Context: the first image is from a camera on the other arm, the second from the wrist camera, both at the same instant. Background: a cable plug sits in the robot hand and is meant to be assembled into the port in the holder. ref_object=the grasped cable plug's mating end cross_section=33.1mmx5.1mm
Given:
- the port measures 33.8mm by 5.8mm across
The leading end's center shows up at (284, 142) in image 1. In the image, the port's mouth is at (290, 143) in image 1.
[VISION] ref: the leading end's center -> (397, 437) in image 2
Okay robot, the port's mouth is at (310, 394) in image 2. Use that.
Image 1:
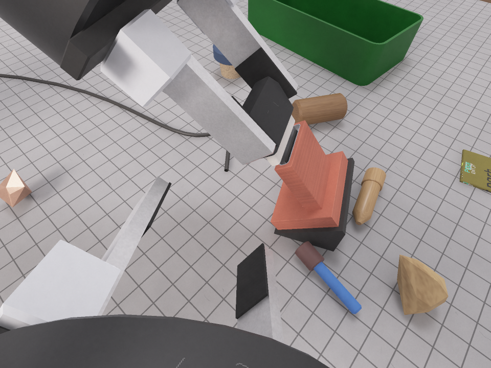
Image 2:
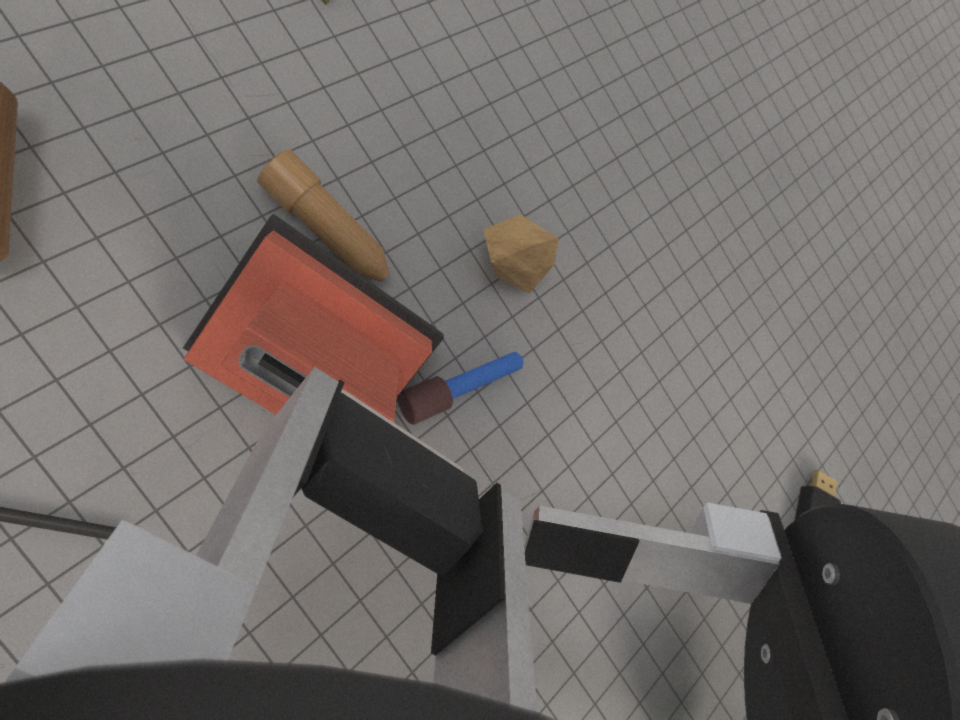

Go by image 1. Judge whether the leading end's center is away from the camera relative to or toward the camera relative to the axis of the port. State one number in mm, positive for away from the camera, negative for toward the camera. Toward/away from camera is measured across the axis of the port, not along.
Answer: -20.4
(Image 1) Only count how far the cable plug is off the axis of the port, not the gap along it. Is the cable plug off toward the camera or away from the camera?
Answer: toward the camera
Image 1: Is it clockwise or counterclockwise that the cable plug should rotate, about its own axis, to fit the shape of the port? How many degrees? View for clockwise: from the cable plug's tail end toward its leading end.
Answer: counterclockwise, 1 degree
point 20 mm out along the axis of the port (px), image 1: (272, 118)
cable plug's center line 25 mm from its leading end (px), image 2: (390, 508)
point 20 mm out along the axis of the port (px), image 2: (293, 437)
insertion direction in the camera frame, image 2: [-0.09, -0.38, 0.92]
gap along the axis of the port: 15.4 mm
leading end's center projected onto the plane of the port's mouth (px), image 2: (399, 405)
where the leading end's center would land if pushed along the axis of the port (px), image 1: (298, 162)
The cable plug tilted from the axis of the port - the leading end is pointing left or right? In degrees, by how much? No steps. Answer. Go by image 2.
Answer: right, 1 degree
